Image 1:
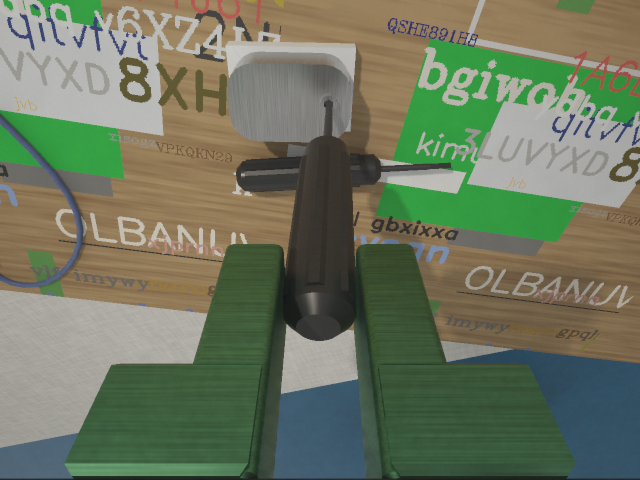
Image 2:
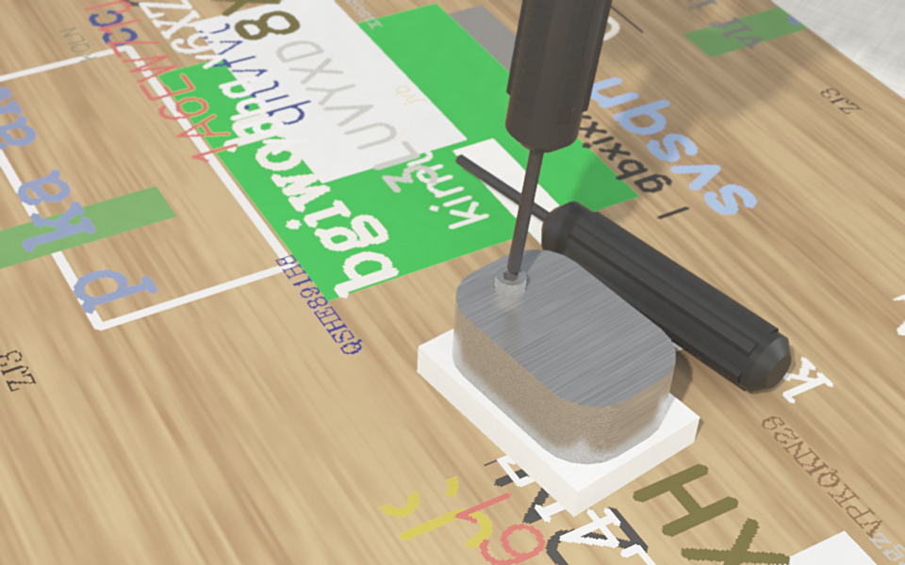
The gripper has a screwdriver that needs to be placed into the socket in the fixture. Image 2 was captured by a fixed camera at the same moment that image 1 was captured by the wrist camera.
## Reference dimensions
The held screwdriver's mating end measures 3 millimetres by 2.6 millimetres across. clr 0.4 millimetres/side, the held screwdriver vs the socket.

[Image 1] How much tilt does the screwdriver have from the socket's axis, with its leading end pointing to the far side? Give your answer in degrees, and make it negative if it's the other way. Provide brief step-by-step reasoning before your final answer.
If it were straight, the screwdriver would be seen about 20° from end-on
It's seen about 24° from end-on
Its back end leans 24 - 20 = 4° to the far side, so its leading end points to the near side
Final answer: -4

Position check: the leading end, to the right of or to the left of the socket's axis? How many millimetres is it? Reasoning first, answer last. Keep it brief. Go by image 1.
Leading end at (329,107), socket at (328,104)
Gap along the axis ≈ 1.2 mm
Pushed straight in, it lands at (329,106)
Its miss has a component of 0.5 px right
Scale that way ≈ 2.55 px/mm
Offset = 0.5 / 2.55 = 0.2 mm
Final answer: right, 0.2 mm

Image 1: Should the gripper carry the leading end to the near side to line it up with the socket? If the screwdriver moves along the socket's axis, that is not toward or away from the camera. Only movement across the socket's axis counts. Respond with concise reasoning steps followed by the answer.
Image 1: leading end at (329,107), socket at (328,104)
Image 2: leading end at (513,269), socket at (511,275)
Let g be the gap along the axis, d the offset away from image 1's camera, and s the offset to the right in image 1
s ≈ 0.2 mm
In image 1 it looks 1.1 mm out along the axis: 0.34 g + 0.94 d = 1.1
In image 2 it looks 1.3 mm out along the axis: 0.76 g + 0.49 d + 0.43 s = 1.3
Solving: g = 1.1 mm, d = 0.8 mm
Final answer: yes

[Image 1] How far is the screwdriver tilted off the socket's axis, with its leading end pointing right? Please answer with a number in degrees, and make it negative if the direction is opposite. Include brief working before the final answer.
Leading end at (329,107)
50 mm back along its center line: (325,178)
If it were straight, that would be at (332,167)
The difference has a component of 7.0 px left
At about 3.36 px/mm, that's 7.0 / 3.36 = 2.1 mm
Its back end leans asin(2.1 / 50) = 2° that way, so its leading end points right
Final answer: 2

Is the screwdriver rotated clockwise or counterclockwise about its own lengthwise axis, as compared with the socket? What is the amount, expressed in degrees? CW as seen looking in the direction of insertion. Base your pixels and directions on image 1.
counterclockwise, 1 degree

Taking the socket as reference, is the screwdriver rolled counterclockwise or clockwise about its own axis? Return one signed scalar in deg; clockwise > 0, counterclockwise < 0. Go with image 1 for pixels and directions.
-1
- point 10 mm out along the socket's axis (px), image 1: (328,113)
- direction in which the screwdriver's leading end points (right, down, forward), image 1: [0.04, -0.67, 0.74]
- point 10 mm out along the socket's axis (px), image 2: (514,240)
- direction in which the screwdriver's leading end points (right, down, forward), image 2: [-0.13, 0.76, 0.64]
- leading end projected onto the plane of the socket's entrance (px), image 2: (512,273)
